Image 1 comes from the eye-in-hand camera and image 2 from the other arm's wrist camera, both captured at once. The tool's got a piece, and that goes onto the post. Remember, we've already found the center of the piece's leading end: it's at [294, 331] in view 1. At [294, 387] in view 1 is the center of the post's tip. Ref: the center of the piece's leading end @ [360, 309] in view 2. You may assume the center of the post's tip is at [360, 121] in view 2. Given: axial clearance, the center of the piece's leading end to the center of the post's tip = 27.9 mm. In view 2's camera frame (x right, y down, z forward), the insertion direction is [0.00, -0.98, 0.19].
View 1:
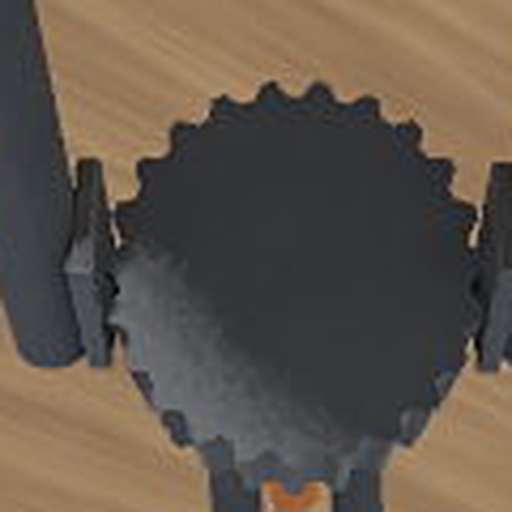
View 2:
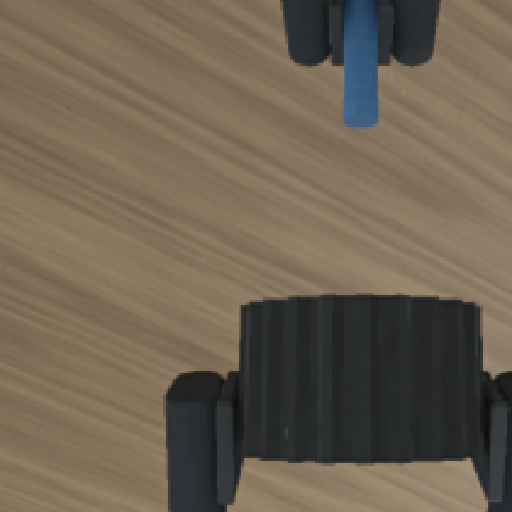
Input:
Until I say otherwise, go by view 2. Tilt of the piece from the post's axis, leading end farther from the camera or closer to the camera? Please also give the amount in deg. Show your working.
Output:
If it were straight, the piece would be seen about 84° from end-on
It's seen about 84° from end-on
Its rear end leans 84 - 84 = 0°
Answer: 0°
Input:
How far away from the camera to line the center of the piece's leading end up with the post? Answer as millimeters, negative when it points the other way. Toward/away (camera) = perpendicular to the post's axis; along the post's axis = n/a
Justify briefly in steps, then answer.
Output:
Leading end at [360, 309], post at [360, 121]
Gap along the axis ≈ 27.9 mm
Pushed straight on, it lands at [360, 121]
Its miss has a component of 0.0 px closer to the camera
Scale that way ≈ 2.38 px/mm
Offset = 0.0 / 2.38 = 0.0 mm
Answer: 0.0
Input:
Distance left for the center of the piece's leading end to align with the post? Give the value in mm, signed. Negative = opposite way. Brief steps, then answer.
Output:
Leading end at [360, 309], post at [360, 121]
Gap along the axis ≈ 27.9 mm
Pushed straight on, it lands at [360, 121]
Its miss has a component of 0.0 px left
Scale that way ≈ 6.73 px/mm
Offset = 0.0 / 6.73 = 0.0 mm
Answer: 0.0
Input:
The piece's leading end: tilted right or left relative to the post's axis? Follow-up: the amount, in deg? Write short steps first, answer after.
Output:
Leading end at [360, 309]
10 mm back along its center line: [360, 380]
If it were straight, that would be at [360, 380]
The difference has a component of 0.0 px left
At about 7.18 px/mm, that's 0.0 / 7.18 = 0.0 mm
Its rear end leans asin(0.0 / 10) = 0° that way
Answer: 0°
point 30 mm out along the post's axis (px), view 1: [294, 325]
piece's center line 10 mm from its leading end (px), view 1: [294, 304]
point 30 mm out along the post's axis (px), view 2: [360, 323]
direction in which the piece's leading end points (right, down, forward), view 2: [0.00, -0.98, 0.19]
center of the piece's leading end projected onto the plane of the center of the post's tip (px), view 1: [294, 387]
